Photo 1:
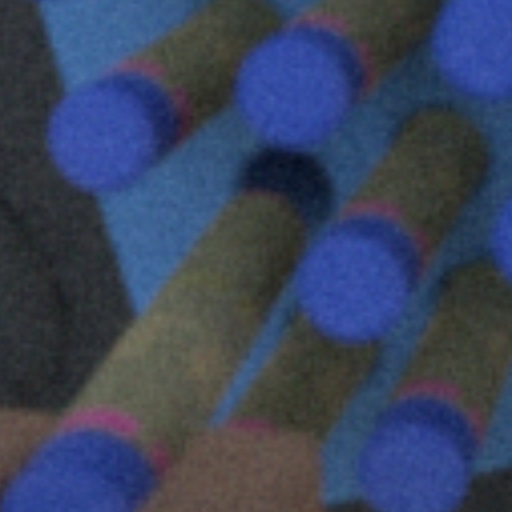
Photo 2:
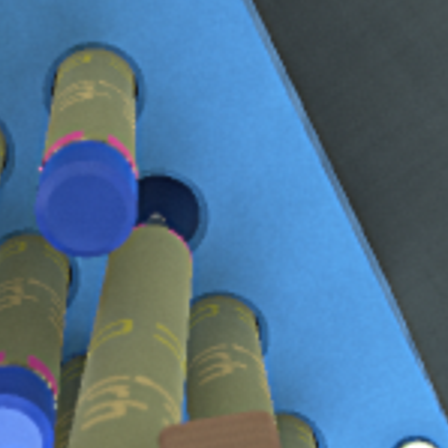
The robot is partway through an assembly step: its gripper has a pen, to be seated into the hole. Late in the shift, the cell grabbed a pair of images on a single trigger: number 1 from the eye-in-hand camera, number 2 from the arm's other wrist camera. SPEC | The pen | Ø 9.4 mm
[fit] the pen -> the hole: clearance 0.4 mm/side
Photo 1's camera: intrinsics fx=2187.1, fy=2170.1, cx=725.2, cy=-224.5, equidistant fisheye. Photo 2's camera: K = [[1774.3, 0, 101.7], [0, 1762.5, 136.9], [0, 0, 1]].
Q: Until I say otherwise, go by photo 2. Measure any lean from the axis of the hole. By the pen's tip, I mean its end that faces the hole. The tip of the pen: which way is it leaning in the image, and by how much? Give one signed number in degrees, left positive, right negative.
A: -4°
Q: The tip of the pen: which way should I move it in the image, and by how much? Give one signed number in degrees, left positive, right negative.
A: 4°
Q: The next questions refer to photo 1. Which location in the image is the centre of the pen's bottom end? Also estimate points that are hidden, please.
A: (286, 196)
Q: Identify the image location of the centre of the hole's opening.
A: (284, 194)
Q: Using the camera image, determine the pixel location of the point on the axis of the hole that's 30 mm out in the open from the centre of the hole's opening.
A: (213, 273)
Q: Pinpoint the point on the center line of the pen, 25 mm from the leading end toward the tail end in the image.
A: (244, 259)
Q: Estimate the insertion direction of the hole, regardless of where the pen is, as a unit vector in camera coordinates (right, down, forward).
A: [0.03, -0.06, 1.00]
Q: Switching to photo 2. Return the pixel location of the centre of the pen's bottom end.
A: (156, 217)
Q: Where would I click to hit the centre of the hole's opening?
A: (158, 217)
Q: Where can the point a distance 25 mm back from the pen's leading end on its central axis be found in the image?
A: (146, 290)
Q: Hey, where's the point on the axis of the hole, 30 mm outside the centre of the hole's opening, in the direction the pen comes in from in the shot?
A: (163, 302)
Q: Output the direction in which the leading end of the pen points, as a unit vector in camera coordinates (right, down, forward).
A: [0.07, -0.27, 0.96]
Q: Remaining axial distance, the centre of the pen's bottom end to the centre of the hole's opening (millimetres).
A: 0 mm
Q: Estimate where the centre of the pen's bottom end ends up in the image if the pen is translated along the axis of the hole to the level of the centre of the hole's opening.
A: (156, 217)
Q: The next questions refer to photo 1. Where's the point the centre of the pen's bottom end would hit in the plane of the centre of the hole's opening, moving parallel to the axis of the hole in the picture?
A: (286, 195)
